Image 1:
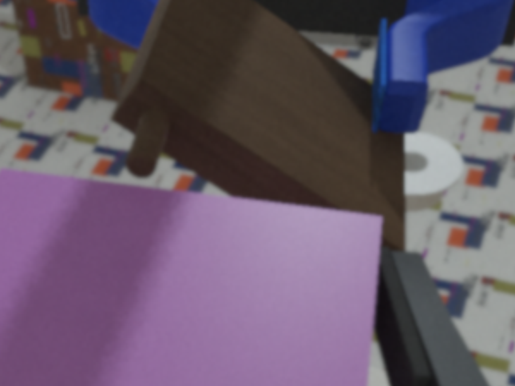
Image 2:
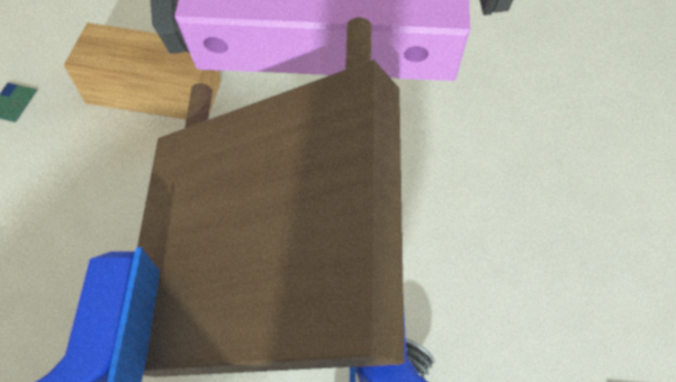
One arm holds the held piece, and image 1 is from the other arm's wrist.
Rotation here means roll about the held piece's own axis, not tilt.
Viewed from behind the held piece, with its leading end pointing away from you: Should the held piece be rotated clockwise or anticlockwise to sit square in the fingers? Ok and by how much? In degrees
clockwise, 31.8°
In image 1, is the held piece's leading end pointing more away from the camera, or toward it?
toward
